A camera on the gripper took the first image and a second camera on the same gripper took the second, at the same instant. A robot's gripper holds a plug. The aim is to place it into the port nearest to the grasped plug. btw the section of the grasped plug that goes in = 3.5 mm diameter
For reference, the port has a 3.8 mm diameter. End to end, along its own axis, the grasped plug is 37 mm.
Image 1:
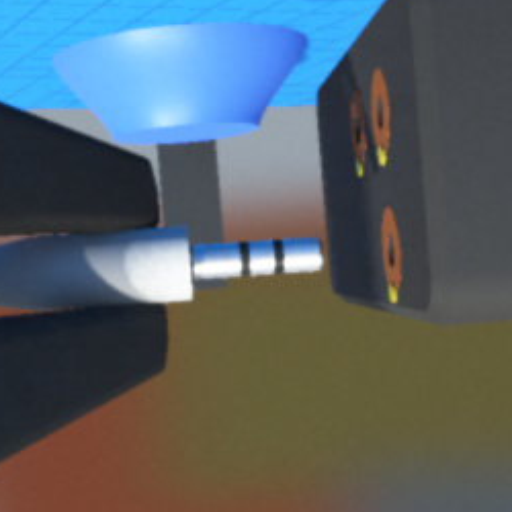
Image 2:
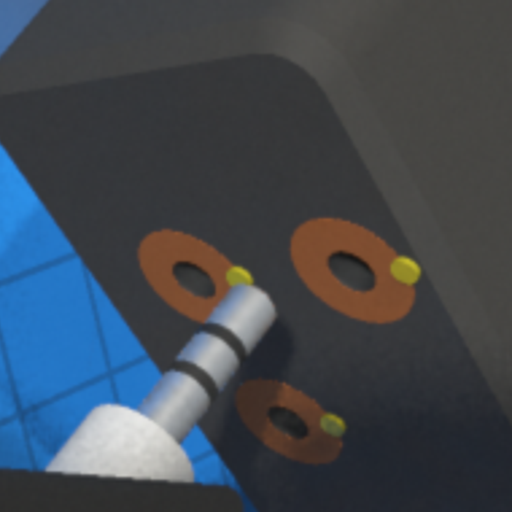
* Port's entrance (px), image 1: [391, 250]
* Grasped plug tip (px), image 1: [322, 253]
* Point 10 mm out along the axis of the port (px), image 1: [299, 257]
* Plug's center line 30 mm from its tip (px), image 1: [33, 273]
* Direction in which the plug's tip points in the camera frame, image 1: [1.00, -0.07, 0.03]
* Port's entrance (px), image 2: [351, 271]
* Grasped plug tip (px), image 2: [256, 299]
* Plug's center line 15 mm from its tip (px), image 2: [131, 462]
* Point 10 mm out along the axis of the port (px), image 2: [282, 375]
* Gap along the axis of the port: 8 mm
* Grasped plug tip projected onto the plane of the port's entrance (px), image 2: [315, 215]
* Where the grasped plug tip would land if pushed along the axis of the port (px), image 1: [400, 246]
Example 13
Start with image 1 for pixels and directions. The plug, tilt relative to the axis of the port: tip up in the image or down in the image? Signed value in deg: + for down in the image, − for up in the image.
0.7
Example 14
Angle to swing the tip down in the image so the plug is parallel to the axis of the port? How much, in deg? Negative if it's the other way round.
-0.7
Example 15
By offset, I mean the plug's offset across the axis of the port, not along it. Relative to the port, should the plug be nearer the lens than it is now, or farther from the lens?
Farther
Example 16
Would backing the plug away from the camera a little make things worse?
No
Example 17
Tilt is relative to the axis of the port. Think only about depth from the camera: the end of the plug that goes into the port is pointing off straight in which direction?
Away from the camera
